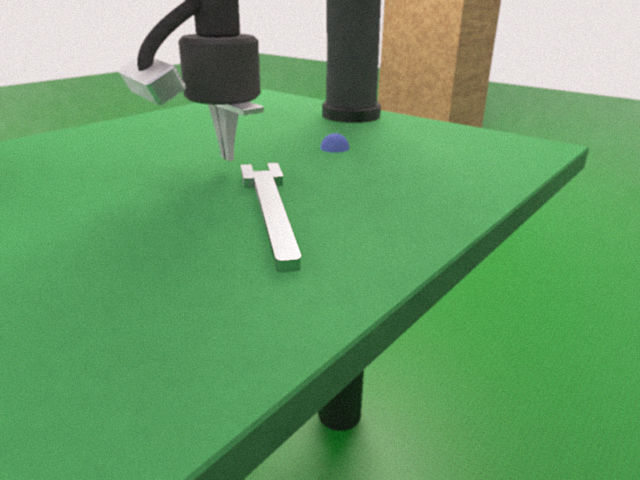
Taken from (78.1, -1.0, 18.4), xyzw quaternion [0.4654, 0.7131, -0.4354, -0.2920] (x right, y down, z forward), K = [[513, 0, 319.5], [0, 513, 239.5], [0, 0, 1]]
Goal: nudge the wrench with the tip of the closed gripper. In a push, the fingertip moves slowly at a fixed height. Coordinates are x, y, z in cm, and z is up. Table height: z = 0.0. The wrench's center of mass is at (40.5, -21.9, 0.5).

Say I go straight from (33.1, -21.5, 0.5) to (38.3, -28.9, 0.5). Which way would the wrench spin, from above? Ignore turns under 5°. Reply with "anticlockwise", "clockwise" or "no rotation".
anticlockwise
